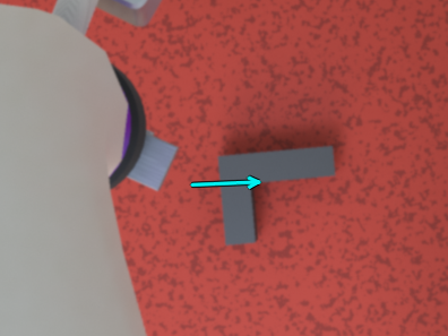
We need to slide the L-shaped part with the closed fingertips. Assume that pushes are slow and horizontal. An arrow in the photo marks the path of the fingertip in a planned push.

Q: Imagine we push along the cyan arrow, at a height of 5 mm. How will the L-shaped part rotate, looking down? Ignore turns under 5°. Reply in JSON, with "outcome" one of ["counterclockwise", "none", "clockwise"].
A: {"outcome": "none"}
